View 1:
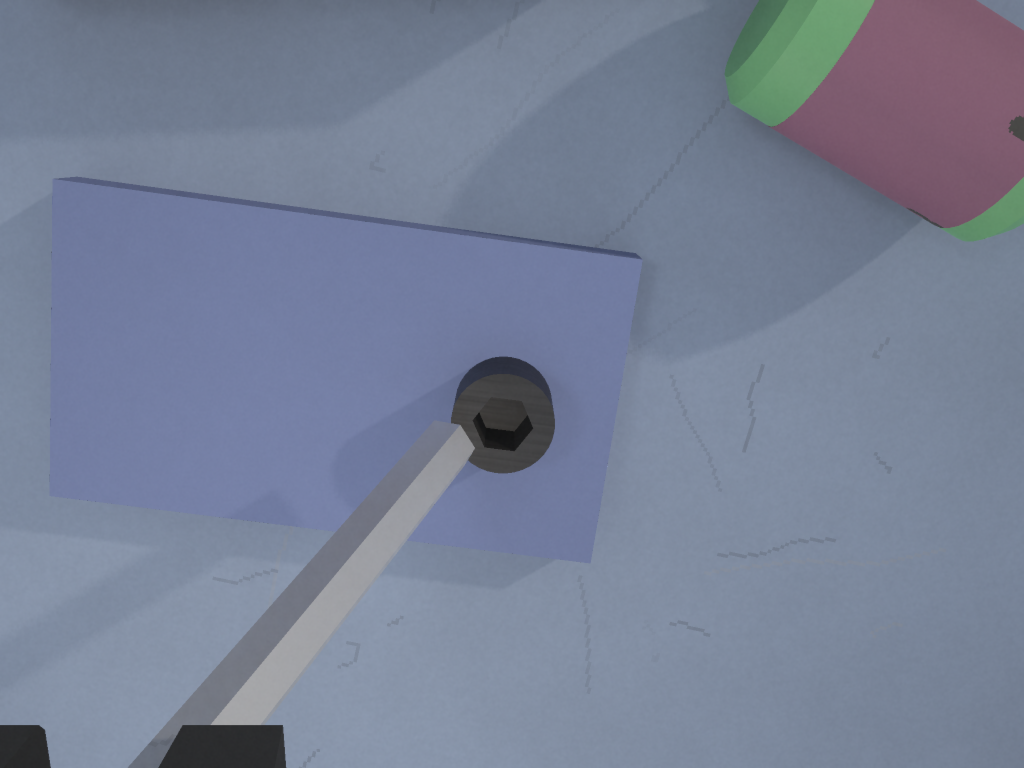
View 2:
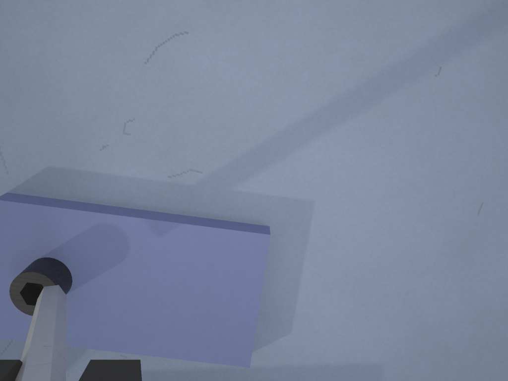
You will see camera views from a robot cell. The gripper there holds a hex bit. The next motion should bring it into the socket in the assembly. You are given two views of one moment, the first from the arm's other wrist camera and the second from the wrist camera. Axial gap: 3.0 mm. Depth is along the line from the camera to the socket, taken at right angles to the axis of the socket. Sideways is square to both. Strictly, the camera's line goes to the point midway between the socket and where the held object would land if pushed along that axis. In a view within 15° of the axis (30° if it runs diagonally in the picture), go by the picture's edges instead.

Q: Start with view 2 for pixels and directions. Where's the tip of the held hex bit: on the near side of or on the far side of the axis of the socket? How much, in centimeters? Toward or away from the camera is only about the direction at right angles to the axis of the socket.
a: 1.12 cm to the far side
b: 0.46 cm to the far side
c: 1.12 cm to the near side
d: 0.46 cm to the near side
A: d

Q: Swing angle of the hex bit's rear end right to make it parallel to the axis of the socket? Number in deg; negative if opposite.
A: -6.0

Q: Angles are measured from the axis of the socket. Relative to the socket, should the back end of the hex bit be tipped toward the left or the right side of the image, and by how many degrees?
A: Toward the left side, 6.0 degrees

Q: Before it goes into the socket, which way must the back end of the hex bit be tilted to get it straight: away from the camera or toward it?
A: The back end must be tilted 26.2° away from the camera.

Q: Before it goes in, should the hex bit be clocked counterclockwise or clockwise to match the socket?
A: clockwise

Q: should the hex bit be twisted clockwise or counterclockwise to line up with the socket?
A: clockwise

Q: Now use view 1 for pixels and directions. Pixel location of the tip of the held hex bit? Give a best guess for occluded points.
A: (450, 441)

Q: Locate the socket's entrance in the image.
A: (502, 424)

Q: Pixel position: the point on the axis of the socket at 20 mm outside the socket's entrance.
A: (501, 490)

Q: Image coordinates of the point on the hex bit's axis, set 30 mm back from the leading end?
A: (293, 631)

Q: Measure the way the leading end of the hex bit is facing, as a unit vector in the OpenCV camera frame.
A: [0.38, -0.47, 0.80]

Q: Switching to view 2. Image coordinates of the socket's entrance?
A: (34, 294)

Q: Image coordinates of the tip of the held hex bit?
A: (52, 297)

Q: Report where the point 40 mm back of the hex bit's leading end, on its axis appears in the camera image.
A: (43, 355)

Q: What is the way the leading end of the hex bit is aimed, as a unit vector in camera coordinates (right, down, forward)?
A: [-0.38, 0.00, 0.93]

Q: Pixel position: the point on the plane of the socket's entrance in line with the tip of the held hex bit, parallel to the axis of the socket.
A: (57, 290)

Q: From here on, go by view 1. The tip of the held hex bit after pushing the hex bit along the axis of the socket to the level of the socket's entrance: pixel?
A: (452, 433)
